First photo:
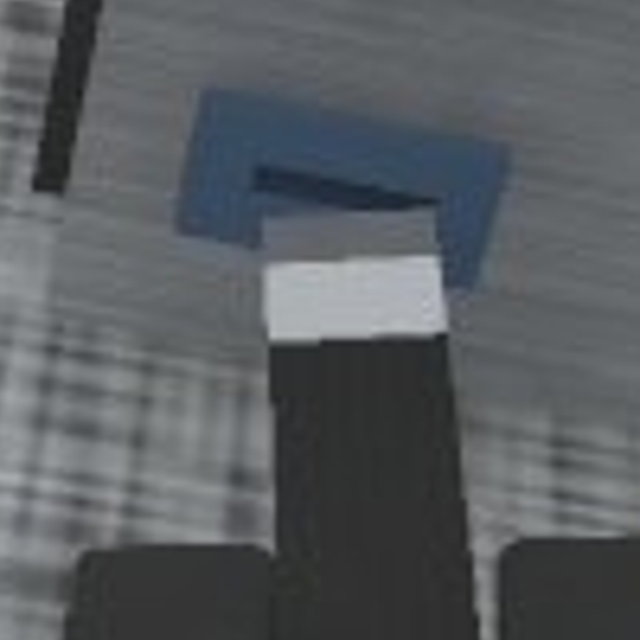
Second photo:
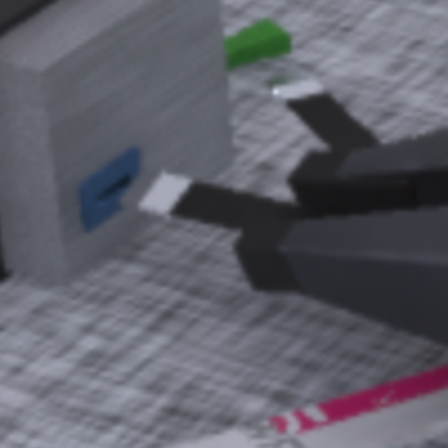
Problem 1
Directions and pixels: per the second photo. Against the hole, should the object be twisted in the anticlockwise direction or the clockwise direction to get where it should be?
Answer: clockwise

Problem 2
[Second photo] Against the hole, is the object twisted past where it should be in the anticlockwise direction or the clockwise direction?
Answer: anticlockwise

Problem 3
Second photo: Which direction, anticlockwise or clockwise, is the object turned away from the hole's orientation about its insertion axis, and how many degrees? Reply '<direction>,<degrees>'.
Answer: anticlockwise,14

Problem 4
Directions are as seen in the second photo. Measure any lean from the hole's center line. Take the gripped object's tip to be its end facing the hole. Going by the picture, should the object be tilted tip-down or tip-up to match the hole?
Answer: tip-up

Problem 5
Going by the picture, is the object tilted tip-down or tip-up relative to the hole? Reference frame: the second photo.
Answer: tip-down

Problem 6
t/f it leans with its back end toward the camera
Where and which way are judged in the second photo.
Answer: false

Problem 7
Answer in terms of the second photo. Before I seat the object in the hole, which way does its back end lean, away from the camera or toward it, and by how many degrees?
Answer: Away from the camera, by 5 degrees.

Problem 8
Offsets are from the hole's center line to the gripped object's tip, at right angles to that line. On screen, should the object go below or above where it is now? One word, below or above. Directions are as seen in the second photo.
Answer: below

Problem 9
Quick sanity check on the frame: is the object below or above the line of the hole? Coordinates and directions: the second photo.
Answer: Above

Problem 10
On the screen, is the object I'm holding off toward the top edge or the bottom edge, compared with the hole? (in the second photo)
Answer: top
